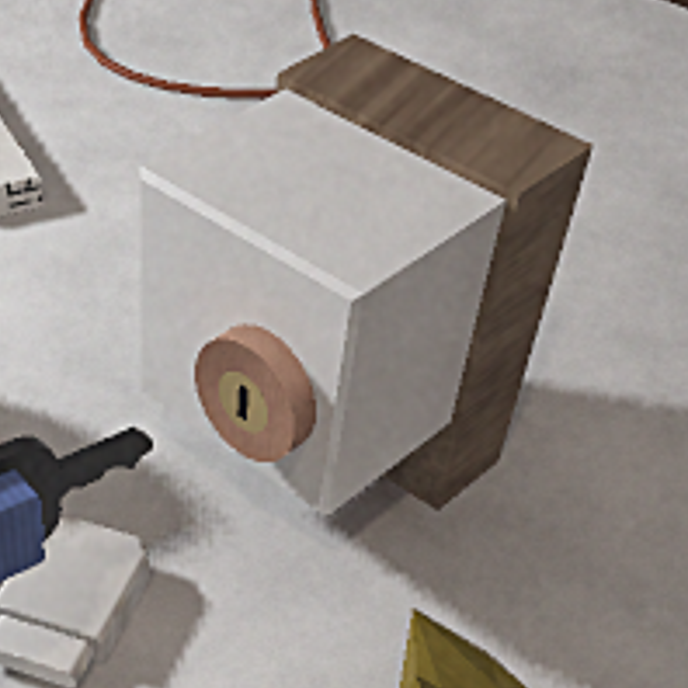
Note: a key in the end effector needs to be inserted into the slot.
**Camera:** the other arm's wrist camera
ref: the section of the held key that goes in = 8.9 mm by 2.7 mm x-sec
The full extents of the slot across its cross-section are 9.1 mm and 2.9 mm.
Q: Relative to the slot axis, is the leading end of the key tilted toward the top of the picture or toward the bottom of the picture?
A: Down
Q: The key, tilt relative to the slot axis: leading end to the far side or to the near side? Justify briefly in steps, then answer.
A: If it were straight, the key would be seen about 58° from end-on
It's seen about 65° from end-on
Its back end leans 65 - 58 = 7° to the far side, so its leading end points to the near side
So: Near side
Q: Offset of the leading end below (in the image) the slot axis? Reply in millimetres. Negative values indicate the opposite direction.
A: -4.1
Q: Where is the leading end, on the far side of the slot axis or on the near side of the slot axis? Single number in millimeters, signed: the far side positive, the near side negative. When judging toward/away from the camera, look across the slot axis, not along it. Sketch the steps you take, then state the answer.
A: Leading end at (149, 441), slot at (243, 402)
Gap along the axis ≈ 31.6 mm
Pushed straight in, it lands at (254, 371)
Its miss has a component of 25.8 px to the near side
Scale that way ≈ 2.76 px/mm
Offset = 25.8 / 2.76 = 9.3 mm
So: -9.3
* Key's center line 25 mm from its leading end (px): (44, 487)
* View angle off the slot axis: 54 degrees
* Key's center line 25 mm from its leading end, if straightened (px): (58, 501)
